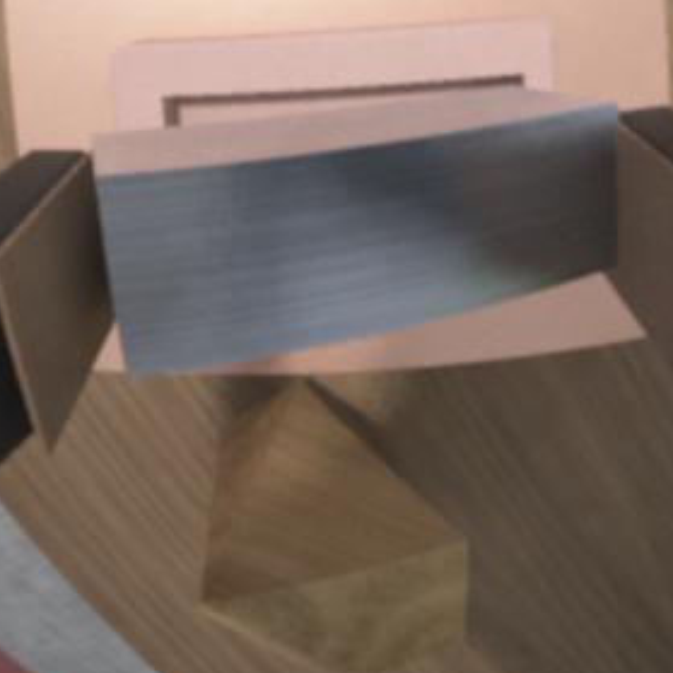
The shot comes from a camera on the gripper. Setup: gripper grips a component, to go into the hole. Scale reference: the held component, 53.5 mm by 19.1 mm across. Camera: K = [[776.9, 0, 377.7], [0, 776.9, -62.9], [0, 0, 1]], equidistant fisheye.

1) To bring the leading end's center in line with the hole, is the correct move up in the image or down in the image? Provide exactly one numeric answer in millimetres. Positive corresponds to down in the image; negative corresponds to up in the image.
+0.8
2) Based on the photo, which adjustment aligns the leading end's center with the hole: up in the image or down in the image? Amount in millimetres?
down, 0.8 mm
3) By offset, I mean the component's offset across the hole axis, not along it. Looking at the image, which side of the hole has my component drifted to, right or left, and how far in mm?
Left, 2.3 mm
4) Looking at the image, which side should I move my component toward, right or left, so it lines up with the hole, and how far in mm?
Right, 2.3 mm
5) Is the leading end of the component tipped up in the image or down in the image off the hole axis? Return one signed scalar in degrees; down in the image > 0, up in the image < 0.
+3
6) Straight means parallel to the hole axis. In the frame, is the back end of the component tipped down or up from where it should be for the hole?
up
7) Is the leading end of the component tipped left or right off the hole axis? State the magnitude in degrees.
left, 21 deg
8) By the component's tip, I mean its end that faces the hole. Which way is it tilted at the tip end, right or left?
left
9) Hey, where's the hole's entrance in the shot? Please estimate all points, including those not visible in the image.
(346, 153)
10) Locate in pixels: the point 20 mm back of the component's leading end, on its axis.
(386, 230)
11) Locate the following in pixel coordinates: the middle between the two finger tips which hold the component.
(356, 222)
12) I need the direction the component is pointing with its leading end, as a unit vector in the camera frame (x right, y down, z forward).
[-0.37, 0.09, 0.92]
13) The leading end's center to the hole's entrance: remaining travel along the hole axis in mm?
Hard to tell when looking along the axis: probably 20 to 32 mm. A side view would help.
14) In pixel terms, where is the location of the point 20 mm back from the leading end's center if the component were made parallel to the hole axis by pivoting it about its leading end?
(311, 243)
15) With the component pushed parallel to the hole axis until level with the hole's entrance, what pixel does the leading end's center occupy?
(330, 148)
